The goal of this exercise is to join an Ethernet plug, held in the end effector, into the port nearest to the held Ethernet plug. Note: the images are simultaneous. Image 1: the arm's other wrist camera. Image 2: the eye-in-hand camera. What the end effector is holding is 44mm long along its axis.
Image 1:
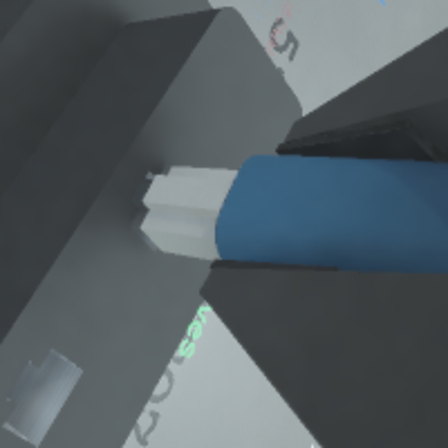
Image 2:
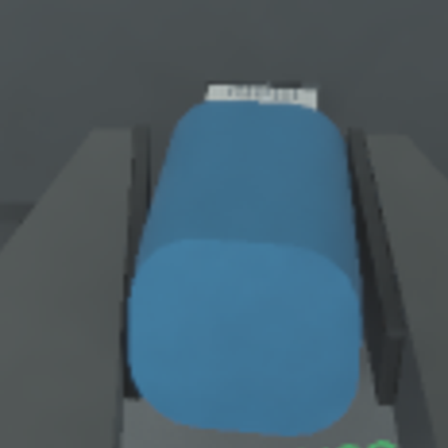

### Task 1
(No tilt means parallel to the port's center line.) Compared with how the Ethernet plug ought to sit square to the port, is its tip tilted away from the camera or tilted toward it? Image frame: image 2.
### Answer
Away from the camera

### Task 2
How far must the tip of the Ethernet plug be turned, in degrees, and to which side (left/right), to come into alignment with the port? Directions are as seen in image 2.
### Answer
4.9 degrees, left

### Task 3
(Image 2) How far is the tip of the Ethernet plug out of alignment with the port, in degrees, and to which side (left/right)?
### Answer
4.9 degrees, right

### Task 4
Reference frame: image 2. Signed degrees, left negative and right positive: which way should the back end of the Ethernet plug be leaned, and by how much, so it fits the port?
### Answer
+4.9°
